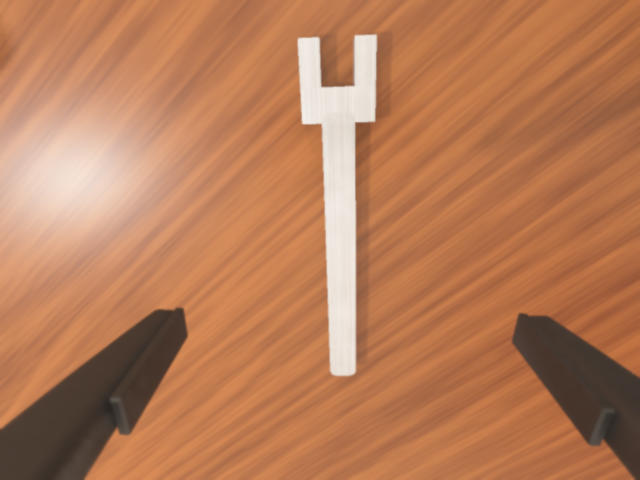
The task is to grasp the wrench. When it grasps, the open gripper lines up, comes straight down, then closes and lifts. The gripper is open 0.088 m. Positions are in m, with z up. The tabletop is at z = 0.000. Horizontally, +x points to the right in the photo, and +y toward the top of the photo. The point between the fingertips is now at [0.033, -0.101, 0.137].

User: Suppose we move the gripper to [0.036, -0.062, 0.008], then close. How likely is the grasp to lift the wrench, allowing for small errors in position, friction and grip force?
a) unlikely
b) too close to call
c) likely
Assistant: b
